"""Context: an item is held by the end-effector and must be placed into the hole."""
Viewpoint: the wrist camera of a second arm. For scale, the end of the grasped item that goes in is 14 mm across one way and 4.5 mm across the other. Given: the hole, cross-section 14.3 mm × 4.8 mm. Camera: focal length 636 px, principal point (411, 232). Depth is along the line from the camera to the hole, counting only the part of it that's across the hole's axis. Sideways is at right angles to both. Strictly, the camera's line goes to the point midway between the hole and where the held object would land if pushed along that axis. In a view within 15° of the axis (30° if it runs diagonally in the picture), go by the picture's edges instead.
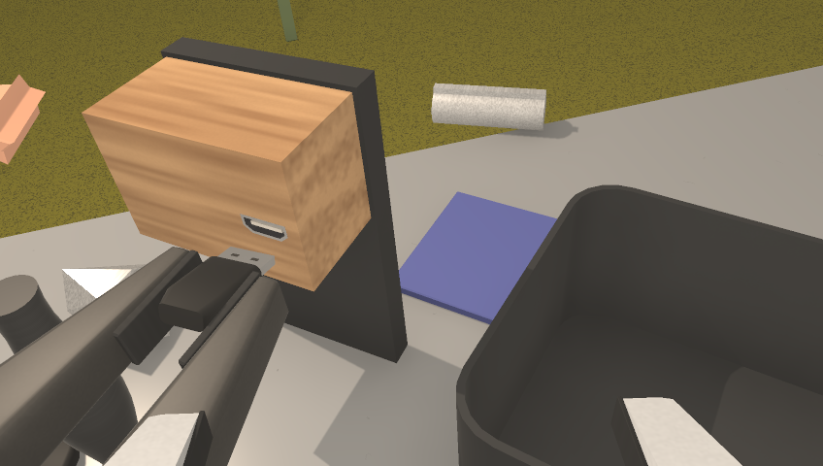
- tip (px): (253, 257)
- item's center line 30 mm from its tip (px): (189, 310)
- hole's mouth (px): (264, 228)

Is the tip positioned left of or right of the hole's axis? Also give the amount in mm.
right, 3.3 mm

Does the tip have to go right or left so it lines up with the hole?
left

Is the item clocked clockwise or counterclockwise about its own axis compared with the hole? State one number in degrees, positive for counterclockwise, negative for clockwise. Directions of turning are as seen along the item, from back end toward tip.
-1

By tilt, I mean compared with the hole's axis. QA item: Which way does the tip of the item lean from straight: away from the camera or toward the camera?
The tip leans 19° away from the camera.

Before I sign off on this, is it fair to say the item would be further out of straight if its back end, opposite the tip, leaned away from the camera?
No
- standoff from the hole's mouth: 11.2 mm
